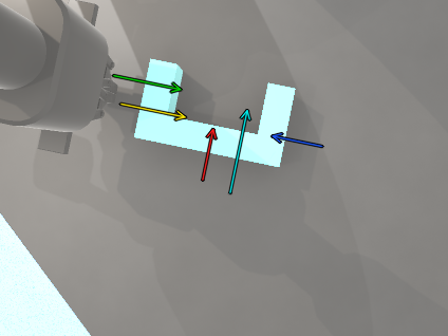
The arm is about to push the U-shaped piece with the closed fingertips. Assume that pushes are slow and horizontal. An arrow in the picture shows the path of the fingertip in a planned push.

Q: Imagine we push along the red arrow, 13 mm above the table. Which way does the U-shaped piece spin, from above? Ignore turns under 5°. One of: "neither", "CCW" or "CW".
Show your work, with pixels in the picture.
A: The push goes from [202, 180] to [213, 129].
In the picture, it goes mostly up.
The center of mass is at [214, 123].
The push's line passes through the center of mass.
Pushing up, through the center of mass, slides it with almost no turn.
Answer: neither
